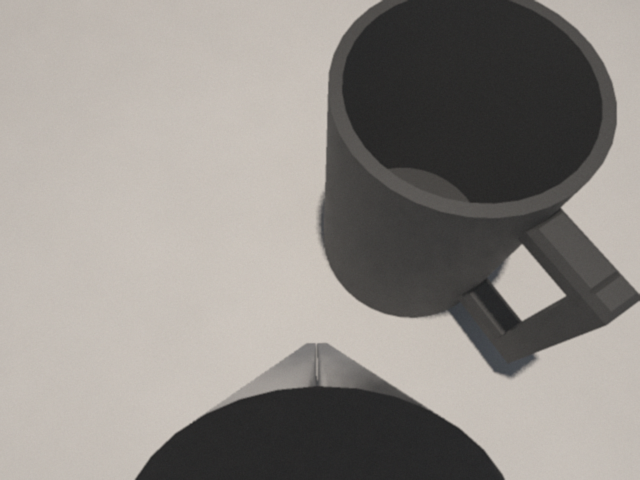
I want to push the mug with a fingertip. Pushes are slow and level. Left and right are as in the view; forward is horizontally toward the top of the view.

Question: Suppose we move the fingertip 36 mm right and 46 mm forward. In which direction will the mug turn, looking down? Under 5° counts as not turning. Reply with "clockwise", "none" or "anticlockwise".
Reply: none

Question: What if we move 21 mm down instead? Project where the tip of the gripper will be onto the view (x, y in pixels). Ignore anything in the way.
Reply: (316, 363)

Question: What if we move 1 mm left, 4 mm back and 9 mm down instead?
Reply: (313, 373)

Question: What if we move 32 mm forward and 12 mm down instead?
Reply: (317, 256)

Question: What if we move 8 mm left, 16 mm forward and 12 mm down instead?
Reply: (289, 306)

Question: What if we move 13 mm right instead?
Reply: (366, 353)

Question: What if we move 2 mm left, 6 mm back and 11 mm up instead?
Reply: (309, 370)
